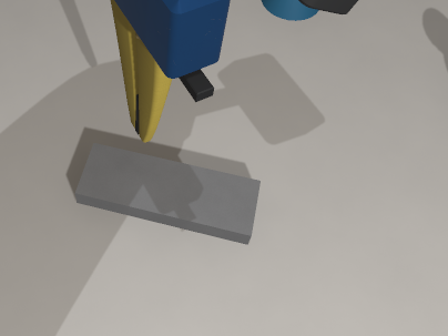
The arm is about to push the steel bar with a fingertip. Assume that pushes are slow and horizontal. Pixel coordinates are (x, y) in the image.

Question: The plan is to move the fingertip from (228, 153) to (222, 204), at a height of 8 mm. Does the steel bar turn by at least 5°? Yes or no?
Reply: Yes
